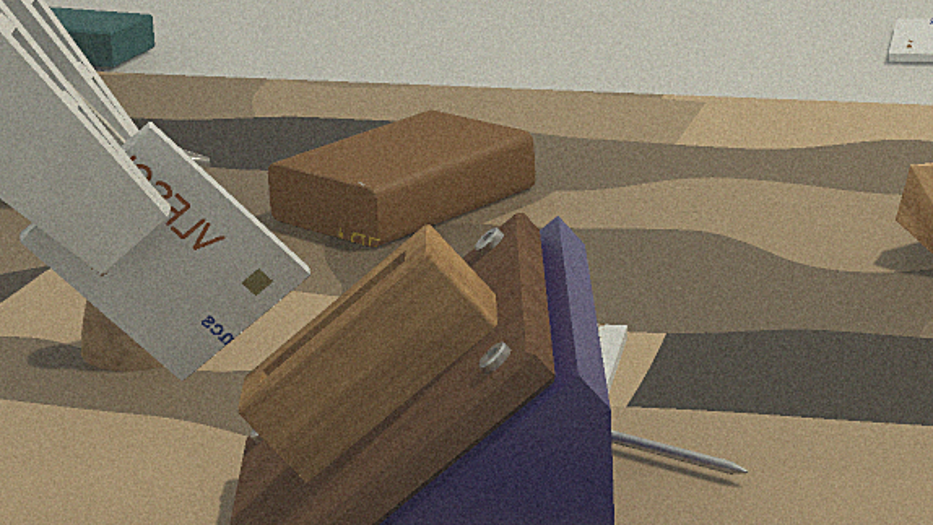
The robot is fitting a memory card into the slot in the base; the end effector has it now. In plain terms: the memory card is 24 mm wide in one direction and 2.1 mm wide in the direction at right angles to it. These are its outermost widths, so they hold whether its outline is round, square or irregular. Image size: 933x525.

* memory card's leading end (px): (246, 325)
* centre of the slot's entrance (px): (332, 316)
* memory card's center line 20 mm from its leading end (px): (146, 236)
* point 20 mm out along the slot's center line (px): (231, 210)
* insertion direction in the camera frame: [0.66, 0.72, 0.22]
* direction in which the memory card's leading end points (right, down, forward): [0.64, 0.64, 0.44]
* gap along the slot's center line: 4.7 mm
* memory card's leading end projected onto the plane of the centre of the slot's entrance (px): (269, 348)
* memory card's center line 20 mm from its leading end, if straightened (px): (146, 222)

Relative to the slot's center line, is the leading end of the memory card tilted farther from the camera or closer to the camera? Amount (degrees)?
farther, 13°

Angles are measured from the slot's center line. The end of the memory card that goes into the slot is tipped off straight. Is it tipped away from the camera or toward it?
away

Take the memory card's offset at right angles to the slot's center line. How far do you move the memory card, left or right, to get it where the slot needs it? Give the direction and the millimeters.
9.3 mm right

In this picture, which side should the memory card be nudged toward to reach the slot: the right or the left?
It should be nudged toward the right.

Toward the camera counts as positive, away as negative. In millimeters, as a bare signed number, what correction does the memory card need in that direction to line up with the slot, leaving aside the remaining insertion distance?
12.3

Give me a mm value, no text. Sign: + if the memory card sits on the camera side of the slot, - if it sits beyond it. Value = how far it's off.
-12.3
